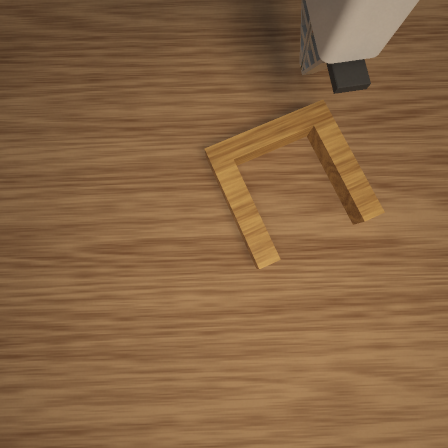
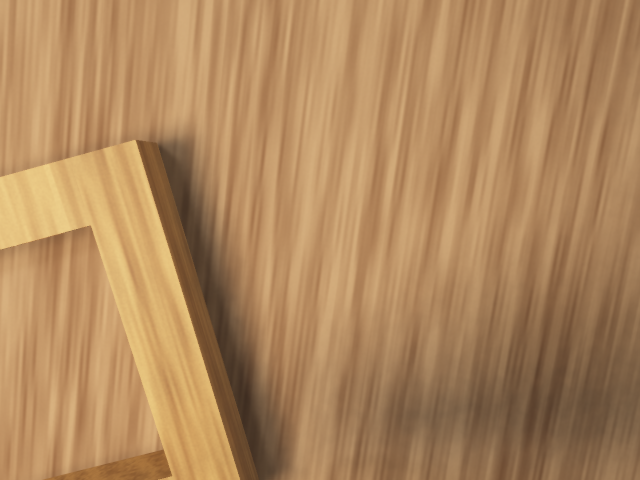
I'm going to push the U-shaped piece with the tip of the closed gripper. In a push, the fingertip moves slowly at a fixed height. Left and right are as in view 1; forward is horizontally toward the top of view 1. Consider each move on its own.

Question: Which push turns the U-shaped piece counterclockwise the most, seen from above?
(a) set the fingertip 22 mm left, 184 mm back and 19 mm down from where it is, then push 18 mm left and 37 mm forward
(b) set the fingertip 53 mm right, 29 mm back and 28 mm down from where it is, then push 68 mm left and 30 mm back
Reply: (b)

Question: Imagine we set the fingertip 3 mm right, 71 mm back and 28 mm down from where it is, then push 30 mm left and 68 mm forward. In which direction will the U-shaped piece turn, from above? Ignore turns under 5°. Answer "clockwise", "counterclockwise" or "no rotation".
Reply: counterclockwise

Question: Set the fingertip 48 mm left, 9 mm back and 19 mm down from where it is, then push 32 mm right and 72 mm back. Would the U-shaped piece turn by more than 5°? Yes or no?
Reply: No

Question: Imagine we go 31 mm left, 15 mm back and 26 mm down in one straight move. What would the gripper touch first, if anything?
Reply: Nothing

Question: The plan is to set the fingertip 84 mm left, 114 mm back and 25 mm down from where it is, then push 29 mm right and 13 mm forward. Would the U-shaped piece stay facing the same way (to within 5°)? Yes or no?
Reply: Yes

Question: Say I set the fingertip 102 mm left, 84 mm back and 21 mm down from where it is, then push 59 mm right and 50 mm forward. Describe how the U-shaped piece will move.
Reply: It slides, and turns clockwise by about 30° (seen from above).

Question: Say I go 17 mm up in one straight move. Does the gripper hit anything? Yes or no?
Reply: No

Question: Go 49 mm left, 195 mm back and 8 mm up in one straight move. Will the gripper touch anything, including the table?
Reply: No.

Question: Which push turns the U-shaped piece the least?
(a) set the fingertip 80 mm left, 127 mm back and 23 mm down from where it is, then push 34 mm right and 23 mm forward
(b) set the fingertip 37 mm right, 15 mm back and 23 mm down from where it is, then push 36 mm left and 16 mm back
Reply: (a)
